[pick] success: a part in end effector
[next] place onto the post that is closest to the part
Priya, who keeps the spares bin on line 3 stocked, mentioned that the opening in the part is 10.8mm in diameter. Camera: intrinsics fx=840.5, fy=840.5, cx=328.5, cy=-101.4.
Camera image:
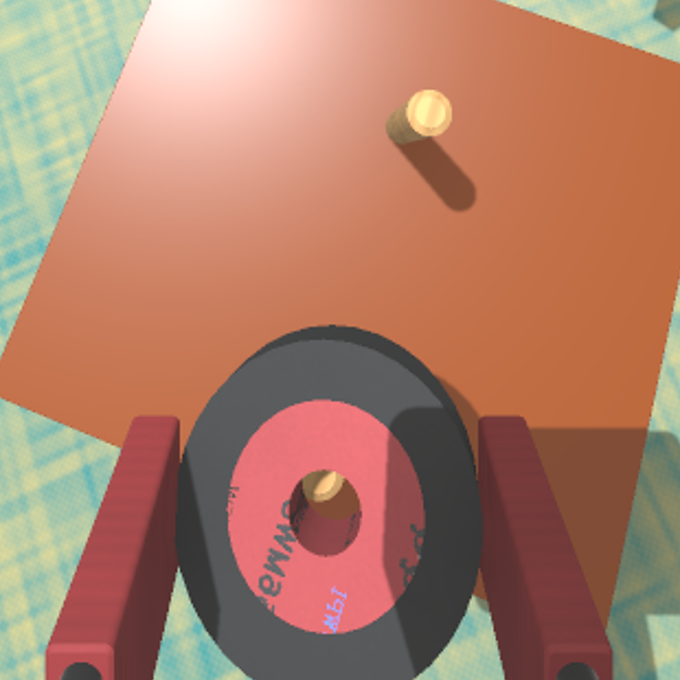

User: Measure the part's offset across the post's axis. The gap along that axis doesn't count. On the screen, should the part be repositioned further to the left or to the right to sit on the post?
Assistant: It should be repositioned further to the left.
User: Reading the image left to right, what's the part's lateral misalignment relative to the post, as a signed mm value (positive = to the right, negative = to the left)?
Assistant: +2.6 mm
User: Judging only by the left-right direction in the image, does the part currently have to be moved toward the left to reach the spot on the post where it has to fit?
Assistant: Yes
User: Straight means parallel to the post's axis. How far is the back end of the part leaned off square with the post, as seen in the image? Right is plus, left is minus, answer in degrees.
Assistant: -7°
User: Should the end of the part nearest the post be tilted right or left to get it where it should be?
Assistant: left
